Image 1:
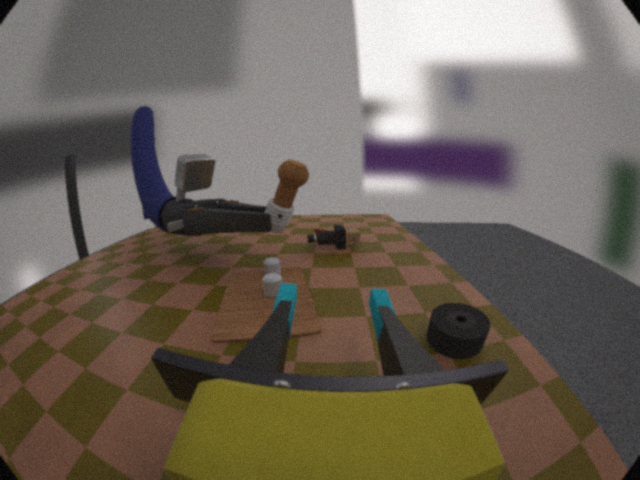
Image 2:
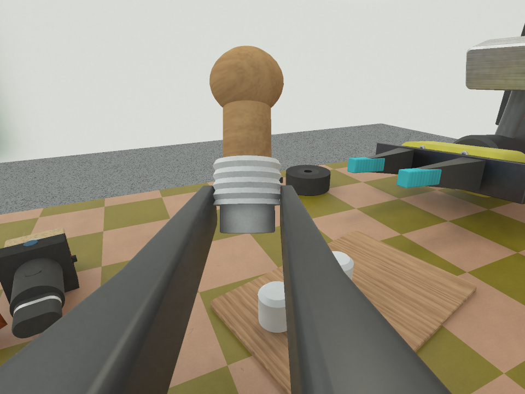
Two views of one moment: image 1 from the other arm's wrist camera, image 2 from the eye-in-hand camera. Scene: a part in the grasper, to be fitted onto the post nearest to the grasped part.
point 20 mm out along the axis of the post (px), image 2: (277, 249)
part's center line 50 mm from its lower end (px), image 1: (290, 180)
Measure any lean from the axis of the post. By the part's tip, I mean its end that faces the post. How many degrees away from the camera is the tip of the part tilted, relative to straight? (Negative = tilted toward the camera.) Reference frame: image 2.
-27°
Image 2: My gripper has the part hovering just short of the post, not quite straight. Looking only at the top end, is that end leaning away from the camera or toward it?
Away from the camera.
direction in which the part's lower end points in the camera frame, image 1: [-0.38, 0.81, 0.45]
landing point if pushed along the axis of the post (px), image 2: (249, 295)
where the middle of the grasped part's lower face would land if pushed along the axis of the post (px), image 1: (275, 255)
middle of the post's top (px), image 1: (271, 259)
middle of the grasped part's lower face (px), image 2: (247, 232)
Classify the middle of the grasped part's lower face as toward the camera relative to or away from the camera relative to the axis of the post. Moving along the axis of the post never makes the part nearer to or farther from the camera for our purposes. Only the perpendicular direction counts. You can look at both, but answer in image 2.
toward
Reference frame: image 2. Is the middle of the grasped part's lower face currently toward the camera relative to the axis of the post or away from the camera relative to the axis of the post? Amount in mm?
toward, 2.7 mm
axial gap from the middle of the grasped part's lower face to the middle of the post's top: 29.1 mm
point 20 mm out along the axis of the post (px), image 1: (269, 239)
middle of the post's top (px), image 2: (277, 290)
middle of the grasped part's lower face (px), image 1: (273, 227)
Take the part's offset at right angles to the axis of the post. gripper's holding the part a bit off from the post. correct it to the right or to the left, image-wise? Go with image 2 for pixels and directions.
to the right
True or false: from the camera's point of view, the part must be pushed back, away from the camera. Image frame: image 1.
False
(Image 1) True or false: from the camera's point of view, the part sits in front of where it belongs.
False
